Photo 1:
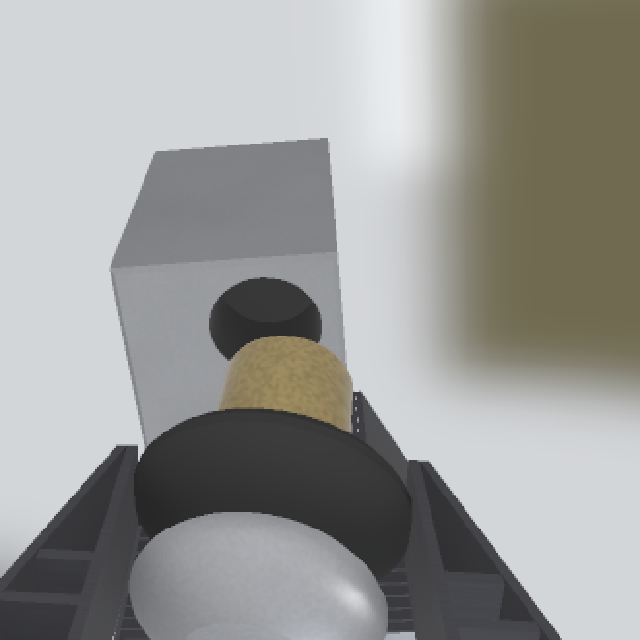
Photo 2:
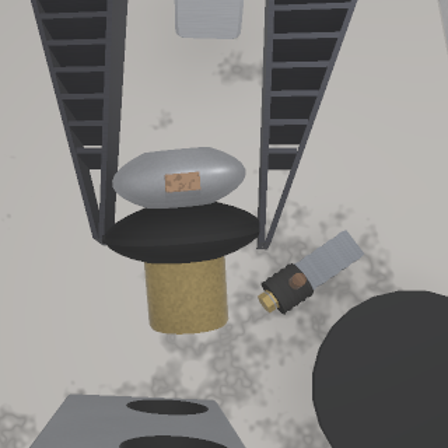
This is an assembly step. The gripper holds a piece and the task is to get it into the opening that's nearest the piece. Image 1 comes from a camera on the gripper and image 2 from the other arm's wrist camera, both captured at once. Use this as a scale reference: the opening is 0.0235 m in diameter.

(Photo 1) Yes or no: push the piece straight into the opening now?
No. Swing the piece's tail end 5 deg right and 12 deg to the near side, pivoting on its tip. Shift the piece 5.0 mm left and 4.8 mm to the far side. Then slide it straight in.
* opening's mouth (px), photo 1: (265, 326)
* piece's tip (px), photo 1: (289, 379)
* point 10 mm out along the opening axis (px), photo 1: (264, 355)
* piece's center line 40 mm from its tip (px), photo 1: (258, 592)
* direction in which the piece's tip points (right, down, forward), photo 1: [0.15, -0.56, 0.81]
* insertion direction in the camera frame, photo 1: [0.05, -0.39, 0.92]
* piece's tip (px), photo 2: (188, 324)
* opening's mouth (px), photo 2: (167, 406)
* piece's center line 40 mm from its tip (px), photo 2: (178, 185)
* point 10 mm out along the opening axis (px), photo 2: (168, 371)
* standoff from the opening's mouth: 23.6 mm
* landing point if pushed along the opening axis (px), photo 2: (185, 404)
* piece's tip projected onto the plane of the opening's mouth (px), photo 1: (290, 308)
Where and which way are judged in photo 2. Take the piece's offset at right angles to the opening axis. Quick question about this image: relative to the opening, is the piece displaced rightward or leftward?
It's displaced rightward.
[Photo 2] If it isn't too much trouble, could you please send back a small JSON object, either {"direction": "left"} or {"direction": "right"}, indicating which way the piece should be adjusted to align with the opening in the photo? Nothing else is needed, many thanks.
{"direction": "left"}
